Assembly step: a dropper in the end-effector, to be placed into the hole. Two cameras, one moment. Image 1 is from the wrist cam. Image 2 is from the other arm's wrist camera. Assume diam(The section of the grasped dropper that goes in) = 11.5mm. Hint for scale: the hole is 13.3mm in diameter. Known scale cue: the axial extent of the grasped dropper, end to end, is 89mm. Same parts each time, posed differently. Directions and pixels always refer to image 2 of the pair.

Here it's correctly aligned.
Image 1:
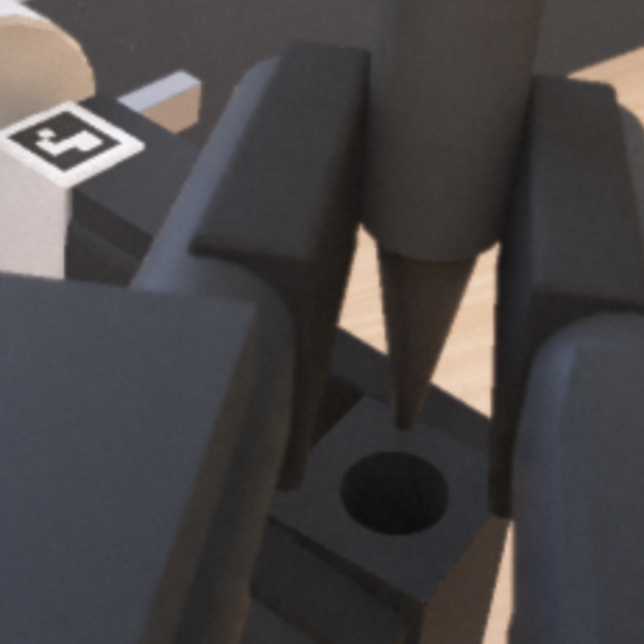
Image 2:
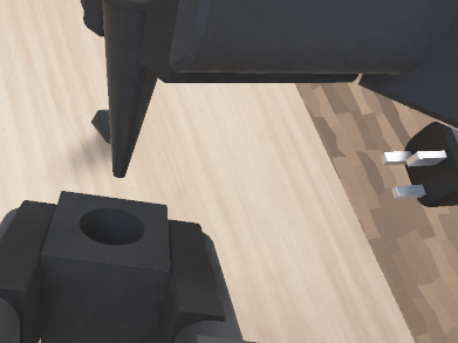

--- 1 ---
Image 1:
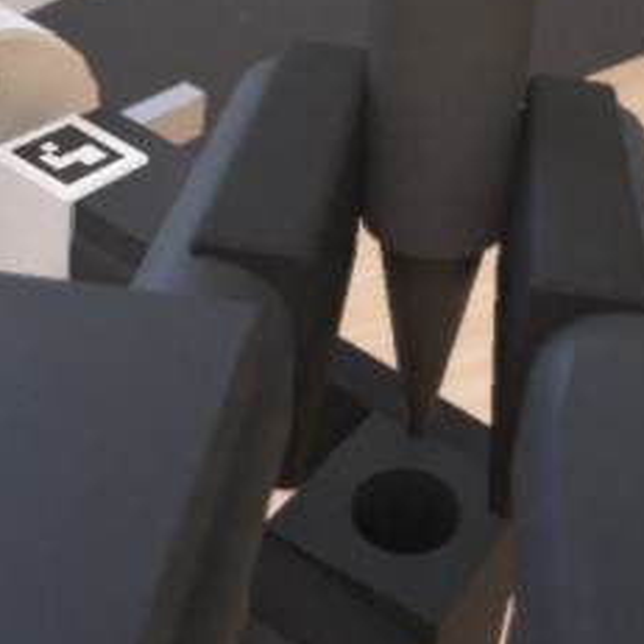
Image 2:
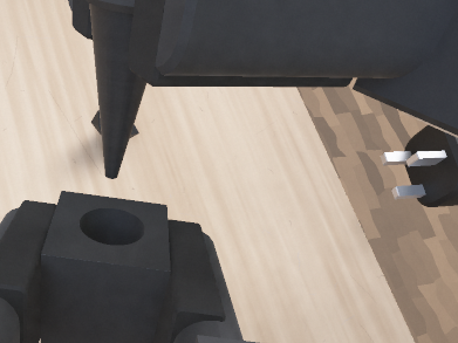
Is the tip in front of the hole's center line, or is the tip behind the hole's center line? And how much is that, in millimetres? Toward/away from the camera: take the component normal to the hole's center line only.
In front, 0.7 mm
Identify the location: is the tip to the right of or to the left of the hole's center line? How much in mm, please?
Left, 1.4 mm
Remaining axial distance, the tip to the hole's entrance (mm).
11.2 mm

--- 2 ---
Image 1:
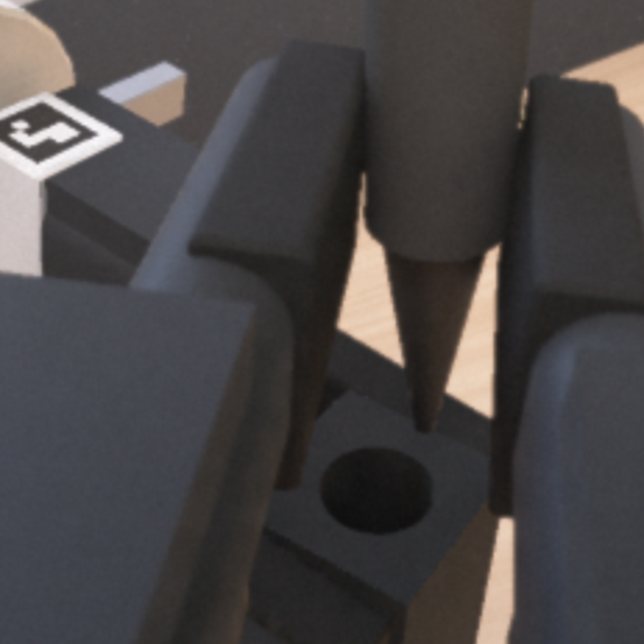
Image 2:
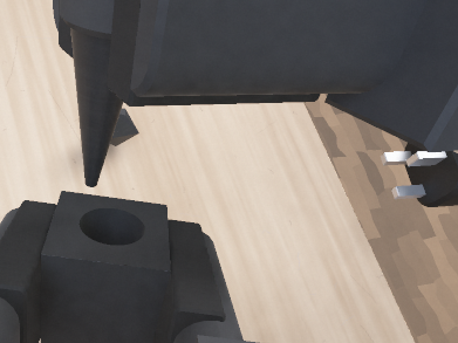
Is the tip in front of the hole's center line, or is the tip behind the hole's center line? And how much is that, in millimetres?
Behind, 2.7 mm
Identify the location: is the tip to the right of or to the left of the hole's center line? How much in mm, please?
Left, 5.1 mm
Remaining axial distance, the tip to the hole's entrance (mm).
7.2 mm

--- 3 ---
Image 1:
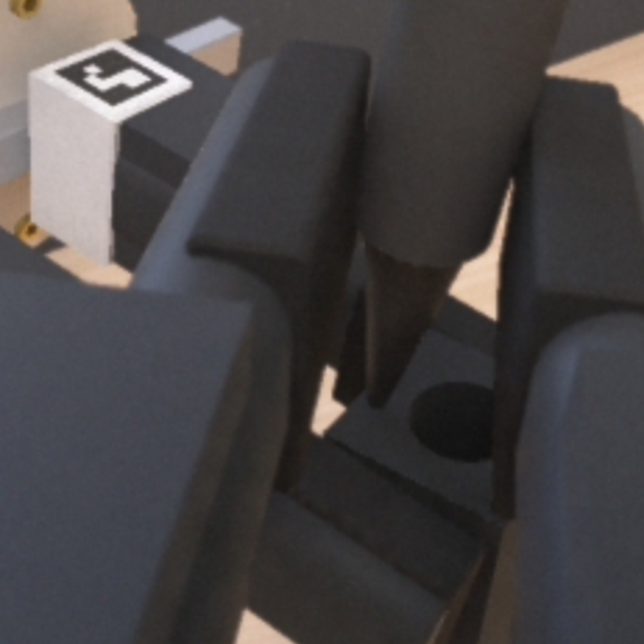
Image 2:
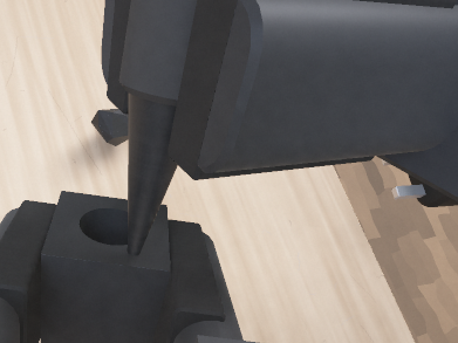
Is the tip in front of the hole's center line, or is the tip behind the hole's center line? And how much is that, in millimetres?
In front, 9.3 mm
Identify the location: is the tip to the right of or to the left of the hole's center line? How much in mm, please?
Right, 4.8 mm
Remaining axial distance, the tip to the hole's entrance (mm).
1.0 mm

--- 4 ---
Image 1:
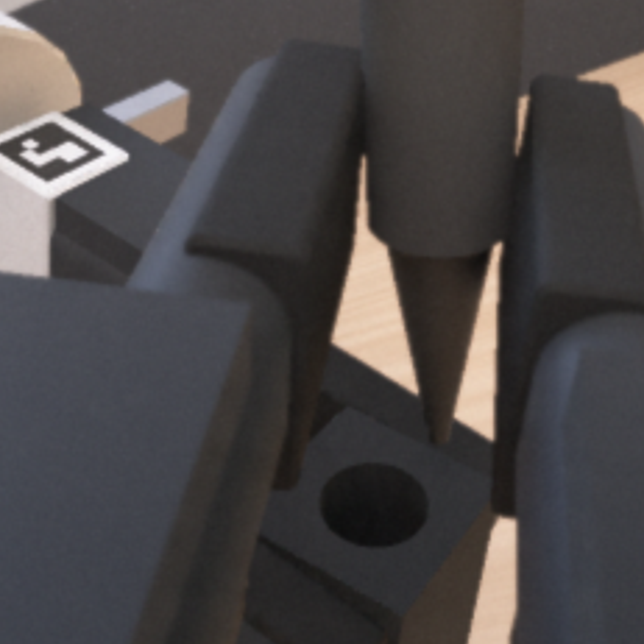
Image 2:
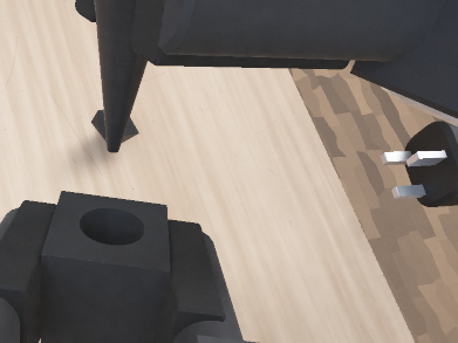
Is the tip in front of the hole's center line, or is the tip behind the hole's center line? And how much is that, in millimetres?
Behind, 6.2 mm
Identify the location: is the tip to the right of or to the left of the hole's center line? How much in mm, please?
Left, 1.7 mm
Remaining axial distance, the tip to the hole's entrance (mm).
13.1 mm

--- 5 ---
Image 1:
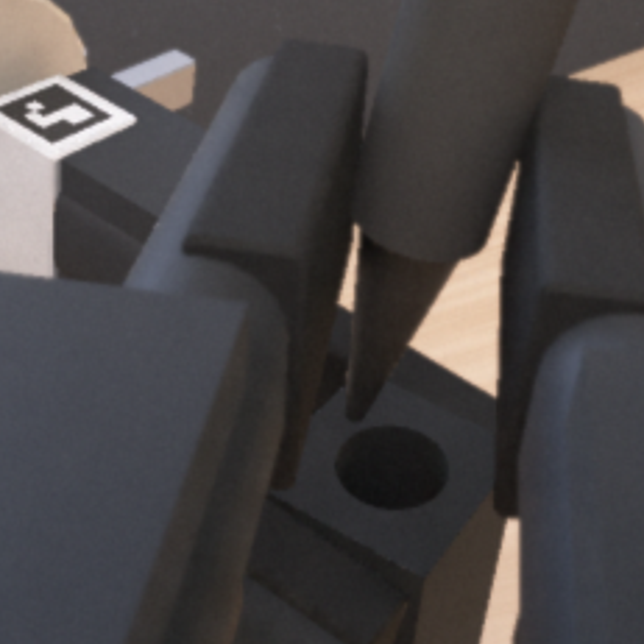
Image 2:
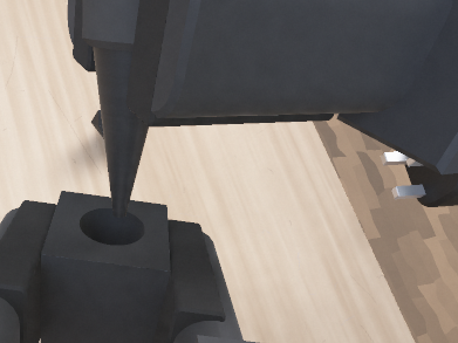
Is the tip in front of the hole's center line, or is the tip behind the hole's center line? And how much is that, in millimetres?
In front, 5.1 mm
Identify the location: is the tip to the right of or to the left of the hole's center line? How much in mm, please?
Right, 1.1 mm
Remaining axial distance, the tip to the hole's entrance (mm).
5.8 mm
